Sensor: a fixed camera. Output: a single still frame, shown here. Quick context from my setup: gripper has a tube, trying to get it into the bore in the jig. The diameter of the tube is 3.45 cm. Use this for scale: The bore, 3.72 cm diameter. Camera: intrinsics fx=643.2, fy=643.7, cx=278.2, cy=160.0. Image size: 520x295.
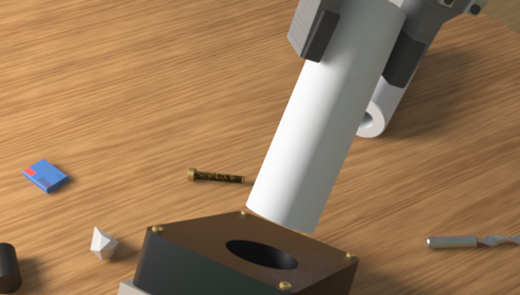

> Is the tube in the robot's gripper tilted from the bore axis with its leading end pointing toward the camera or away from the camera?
Toward
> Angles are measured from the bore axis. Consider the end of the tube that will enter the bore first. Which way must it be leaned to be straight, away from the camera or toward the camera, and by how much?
Away from the camera, 4°
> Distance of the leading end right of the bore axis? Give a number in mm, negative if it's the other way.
3.3
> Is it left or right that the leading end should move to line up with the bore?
Left
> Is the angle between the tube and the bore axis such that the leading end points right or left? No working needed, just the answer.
Left
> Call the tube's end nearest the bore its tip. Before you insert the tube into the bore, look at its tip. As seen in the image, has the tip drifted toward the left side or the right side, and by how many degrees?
The left side, 6 degrees
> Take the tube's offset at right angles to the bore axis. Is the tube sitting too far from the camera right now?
No
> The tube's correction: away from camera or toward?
Away from the camera.
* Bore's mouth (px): [262, 254]
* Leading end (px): [280, 218]
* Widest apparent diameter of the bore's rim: 76 px
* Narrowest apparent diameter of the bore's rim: 22 px
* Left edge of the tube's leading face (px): [246, 204]
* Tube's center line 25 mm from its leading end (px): [300, 169]
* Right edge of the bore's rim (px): [299, 265]
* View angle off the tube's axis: 81°
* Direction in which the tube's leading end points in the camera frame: [-0.39, 0.92, 0.07]
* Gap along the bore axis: 21.1 mm
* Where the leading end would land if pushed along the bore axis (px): [267, 259]
